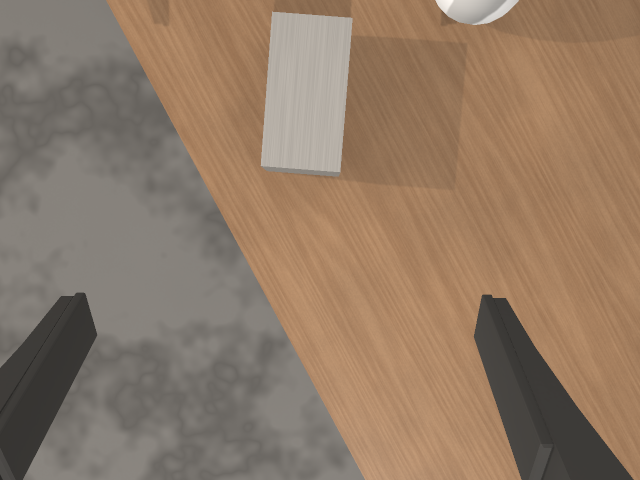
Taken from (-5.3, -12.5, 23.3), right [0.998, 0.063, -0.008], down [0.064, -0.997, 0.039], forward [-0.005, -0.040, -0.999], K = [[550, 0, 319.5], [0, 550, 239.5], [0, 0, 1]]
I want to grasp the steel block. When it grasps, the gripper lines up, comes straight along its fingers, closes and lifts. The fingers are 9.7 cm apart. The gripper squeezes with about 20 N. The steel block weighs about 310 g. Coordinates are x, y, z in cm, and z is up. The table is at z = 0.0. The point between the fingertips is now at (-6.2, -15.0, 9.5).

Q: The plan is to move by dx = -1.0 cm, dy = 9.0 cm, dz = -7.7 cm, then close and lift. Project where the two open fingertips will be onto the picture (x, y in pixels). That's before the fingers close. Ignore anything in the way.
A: (160, 46) and (412, 46)

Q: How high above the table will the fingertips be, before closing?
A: 1.8 cm

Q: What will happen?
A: It's held firmly, and lifts cleanly.

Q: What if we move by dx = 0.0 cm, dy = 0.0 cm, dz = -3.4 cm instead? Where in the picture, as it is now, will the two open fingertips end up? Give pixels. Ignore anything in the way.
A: (137, 295) and (447, 296)

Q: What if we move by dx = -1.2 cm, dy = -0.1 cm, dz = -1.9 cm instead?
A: (79, 303) and (417, 304)
